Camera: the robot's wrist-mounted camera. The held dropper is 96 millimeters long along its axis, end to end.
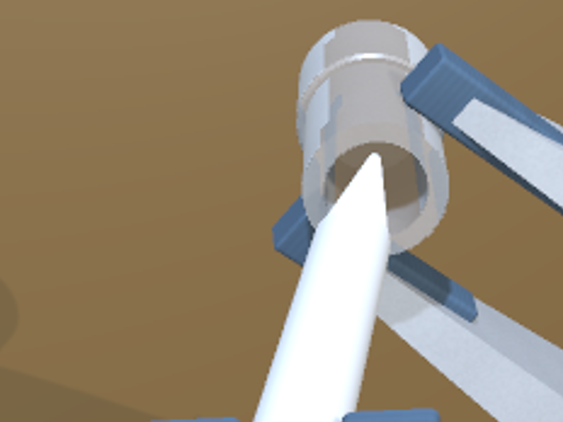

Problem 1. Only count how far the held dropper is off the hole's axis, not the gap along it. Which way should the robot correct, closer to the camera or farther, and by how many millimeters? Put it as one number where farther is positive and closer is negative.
+6 mm

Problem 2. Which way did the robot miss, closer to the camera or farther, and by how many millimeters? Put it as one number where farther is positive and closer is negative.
-6 mm

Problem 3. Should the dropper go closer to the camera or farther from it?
Farther

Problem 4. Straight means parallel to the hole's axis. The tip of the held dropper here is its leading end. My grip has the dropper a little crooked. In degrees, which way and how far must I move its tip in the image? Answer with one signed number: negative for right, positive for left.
8°

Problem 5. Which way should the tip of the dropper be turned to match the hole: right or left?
Left

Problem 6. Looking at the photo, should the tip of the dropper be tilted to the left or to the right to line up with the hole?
To the left.
